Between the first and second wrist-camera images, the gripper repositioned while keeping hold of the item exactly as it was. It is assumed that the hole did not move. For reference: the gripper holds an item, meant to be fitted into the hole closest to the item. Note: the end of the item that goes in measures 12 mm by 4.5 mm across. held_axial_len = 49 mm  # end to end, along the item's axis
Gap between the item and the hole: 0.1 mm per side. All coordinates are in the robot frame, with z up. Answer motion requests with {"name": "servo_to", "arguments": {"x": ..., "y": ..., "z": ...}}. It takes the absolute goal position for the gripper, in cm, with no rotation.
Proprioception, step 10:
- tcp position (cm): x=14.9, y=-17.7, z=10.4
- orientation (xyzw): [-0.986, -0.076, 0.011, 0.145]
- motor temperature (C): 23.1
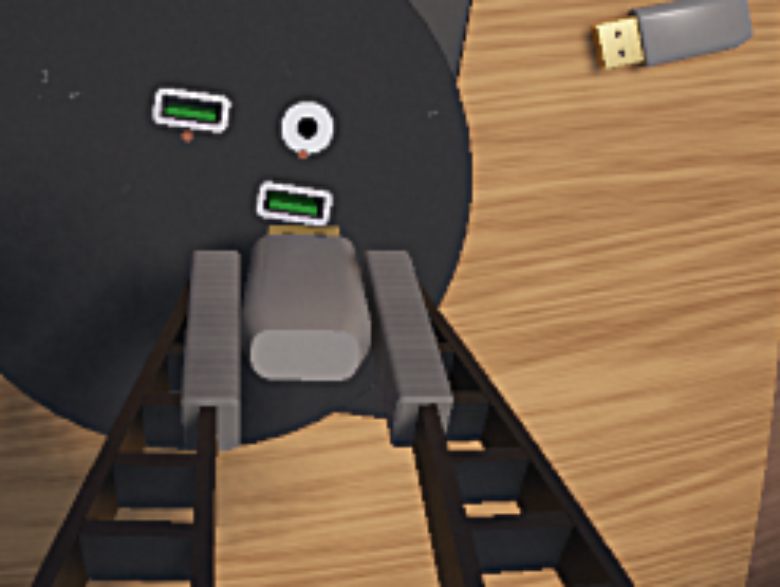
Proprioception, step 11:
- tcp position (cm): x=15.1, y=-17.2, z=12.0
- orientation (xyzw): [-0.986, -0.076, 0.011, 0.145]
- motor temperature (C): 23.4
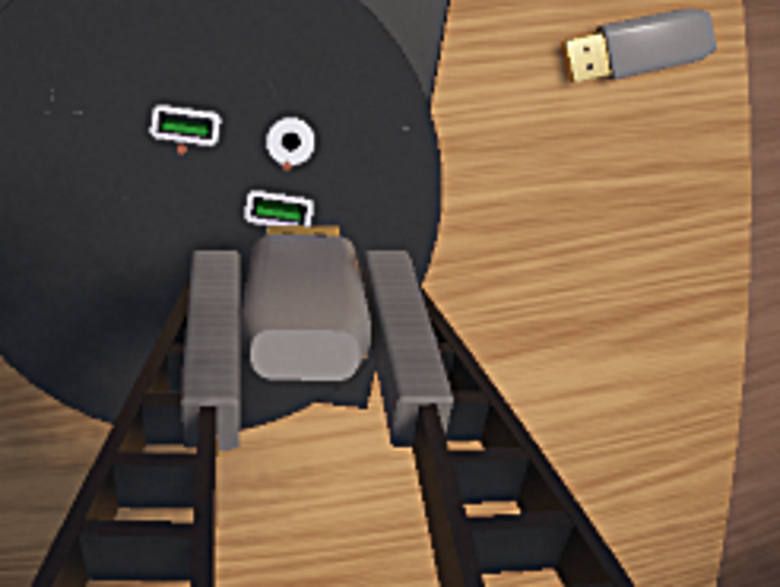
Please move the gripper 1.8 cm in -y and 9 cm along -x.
{"name": "servo_to", "arguments": {"x": 6.1, "y": -19.0, "z": 12.0}}

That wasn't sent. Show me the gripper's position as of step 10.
x=14.9, y=-17.7, z=10.4
